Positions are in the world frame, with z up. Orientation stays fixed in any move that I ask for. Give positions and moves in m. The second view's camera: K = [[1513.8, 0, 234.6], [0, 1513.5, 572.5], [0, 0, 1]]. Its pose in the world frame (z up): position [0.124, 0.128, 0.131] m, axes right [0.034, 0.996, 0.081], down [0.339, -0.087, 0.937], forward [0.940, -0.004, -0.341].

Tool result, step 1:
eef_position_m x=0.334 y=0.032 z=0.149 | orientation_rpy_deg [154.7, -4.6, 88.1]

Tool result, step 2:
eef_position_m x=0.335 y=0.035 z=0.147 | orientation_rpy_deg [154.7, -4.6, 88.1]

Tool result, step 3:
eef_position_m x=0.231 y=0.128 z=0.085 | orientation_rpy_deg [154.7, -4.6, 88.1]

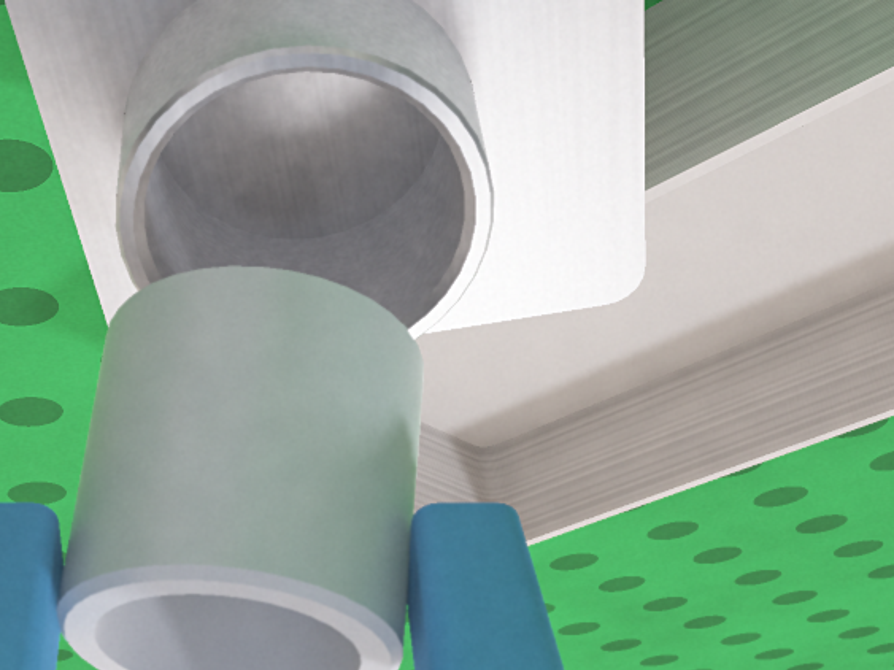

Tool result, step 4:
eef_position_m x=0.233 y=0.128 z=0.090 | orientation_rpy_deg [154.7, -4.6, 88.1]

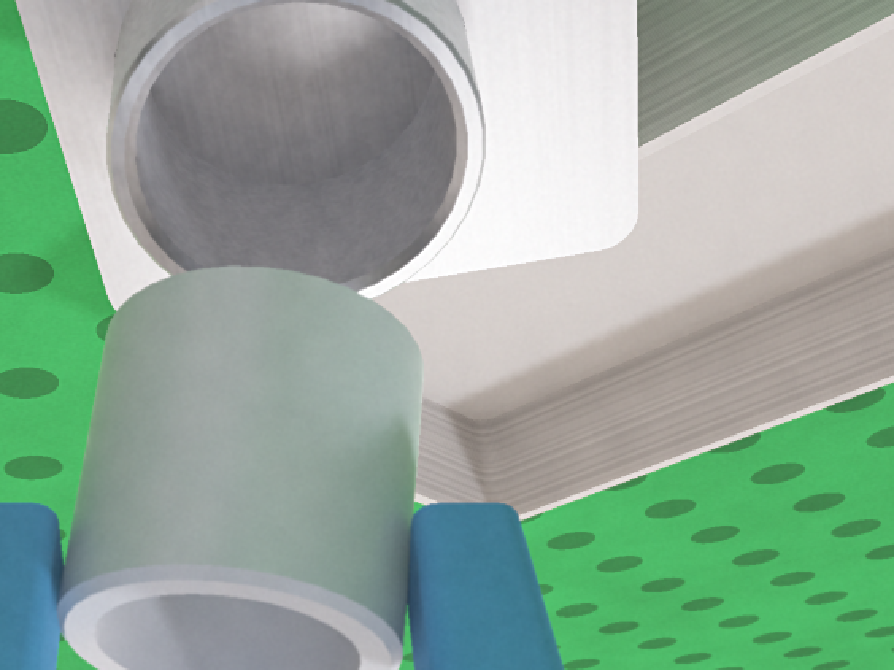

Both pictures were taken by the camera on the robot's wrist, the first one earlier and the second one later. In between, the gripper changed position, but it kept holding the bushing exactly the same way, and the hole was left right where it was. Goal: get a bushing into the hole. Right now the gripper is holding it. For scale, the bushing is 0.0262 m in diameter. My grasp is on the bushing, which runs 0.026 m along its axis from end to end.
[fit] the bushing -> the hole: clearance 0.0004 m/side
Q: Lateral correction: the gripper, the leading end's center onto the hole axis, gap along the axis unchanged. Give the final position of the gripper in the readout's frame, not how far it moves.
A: x=0.224 y=0.131 z=0.086
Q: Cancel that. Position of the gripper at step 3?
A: x=0.231 y=0.128 z=0.085
